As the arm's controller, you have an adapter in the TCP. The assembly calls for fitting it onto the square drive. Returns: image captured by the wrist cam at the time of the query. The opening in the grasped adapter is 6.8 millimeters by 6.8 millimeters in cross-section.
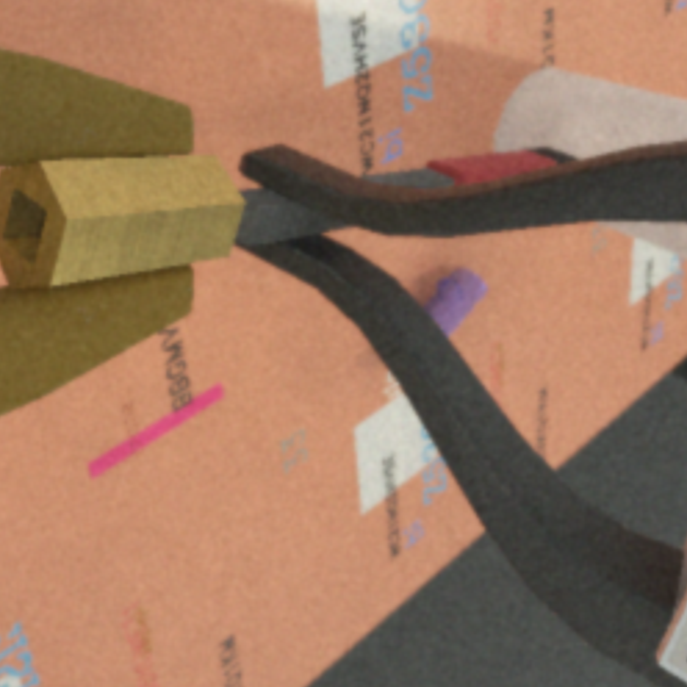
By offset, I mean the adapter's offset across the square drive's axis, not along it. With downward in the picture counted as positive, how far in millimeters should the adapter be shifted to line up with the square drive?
+2.2 mm
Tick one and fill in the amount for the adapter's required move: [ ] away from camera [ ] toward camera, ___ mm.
Away from camera, 2.4 mm
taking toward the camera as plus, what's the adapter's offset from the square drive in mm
+2.4 mm
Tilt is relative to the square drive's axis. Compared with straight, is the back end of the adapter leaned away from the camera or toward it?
Toward the camera
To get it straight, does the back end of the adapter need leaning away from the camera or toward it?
Away from the camera
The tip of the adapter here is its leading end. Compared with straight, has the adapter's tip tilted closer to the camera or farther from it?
Farther from the camera.
